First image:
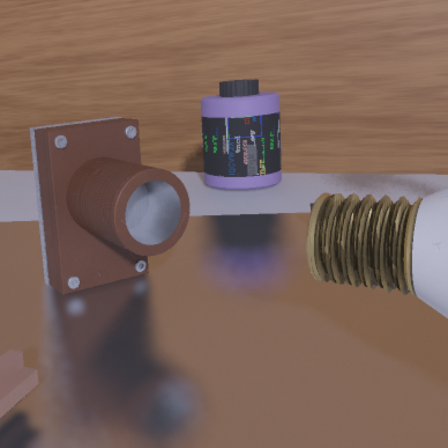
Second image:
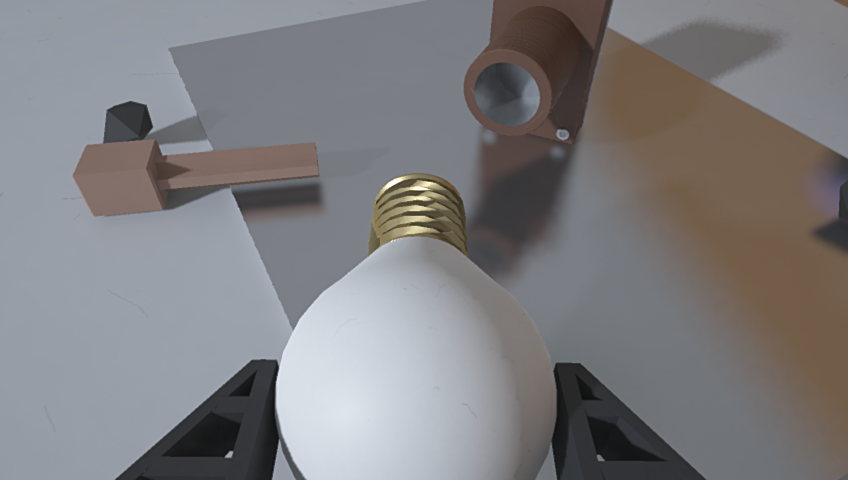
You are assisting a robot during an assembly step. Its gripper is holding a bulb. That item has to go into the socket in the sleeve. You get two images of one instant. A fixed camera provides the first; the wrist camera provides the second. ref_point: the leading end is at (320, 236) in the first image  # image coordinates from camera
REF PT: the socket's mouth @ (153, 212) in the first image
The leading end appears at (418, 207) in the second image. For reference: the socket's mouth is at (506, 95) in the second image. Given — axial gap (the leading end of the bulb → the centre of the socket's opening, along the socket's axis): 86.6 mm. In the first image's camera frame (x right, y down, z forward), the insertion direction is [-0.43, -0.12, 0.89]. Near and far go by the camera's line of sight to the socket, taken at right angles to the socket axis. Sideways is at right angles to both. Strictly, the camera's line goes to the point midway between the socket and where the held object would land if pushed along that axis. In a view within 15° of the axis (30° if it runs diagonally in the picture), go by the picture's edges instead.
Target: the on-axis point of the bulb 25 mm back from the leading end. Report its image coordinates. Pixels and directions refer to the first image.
(419, 246)
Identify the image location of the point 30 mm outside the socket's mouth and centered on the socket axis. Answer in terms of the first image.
(196, 227)
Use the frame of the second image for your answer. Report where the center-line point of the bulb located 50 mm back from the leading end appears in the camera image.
(416, 356)
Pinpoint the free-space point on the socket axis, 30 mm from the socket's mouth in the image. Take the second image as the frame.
(479, 132)
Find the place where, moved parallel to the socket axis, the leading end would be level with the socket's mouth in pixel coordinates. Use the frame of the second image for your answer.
(515, 76)
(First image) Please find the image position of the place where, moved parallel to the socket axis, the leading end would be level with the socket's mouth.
(157, 191)
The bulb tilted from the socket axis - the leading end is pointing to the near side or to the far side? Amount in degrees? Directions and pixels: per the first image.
near side, 23 deg
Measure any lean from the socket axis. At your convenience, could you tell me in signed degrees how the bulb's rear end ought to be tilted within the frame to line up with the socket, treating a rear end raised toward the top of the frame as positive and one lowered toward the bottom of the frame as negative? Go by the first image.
-10°
